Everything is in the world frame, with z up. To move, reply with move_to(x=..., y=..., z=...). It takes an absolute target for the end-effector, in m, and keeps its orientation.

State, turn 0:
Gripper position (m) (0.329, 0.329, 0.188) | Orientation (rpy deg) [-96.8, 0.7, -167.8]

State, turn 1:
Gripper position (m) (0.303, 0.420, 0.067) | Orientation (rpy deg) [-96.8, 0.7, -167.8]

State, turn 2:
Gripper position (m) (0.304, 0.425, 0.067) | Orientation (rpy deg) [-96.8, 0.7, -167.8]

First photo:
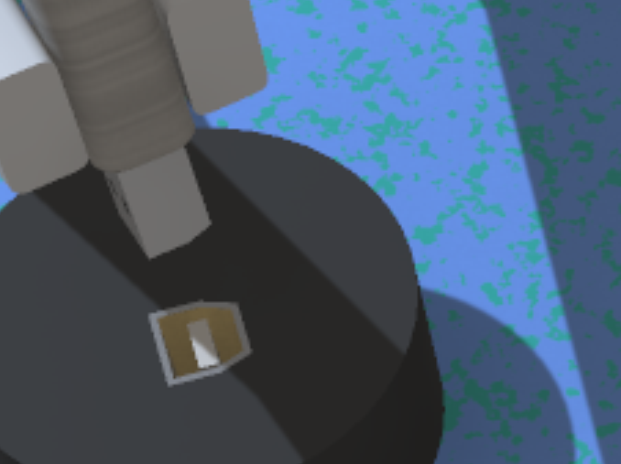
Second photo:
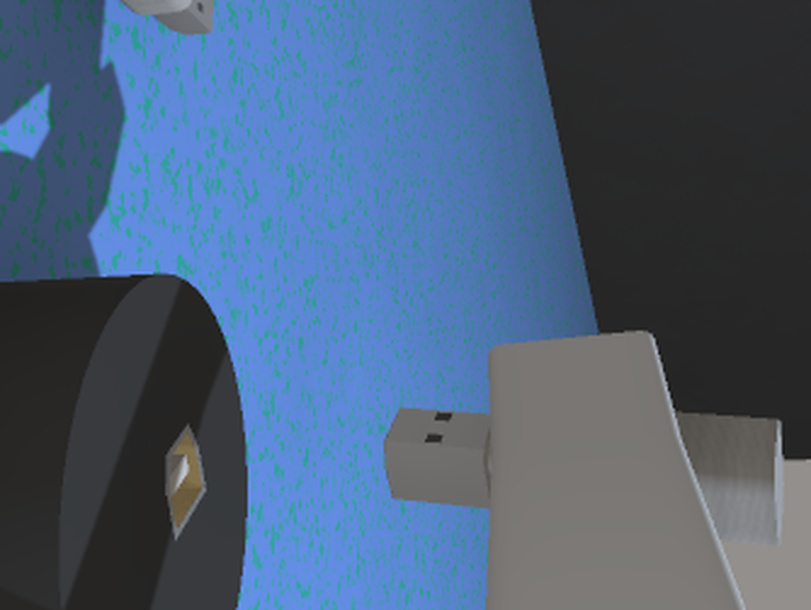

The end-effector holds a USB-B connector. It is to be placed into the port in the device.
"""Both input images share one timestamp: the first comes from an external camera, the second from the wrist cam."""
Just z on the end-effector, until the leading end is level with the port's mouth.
move_to(x=0.304, y=0.425, z=0.043)

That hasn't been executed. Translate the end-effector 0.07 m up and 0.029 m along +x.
move_to(x=0.333, y=0.425, z=0.137)

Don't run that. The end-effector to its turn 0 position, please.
move_to(x=0.329, y=0.329, z=0.188)
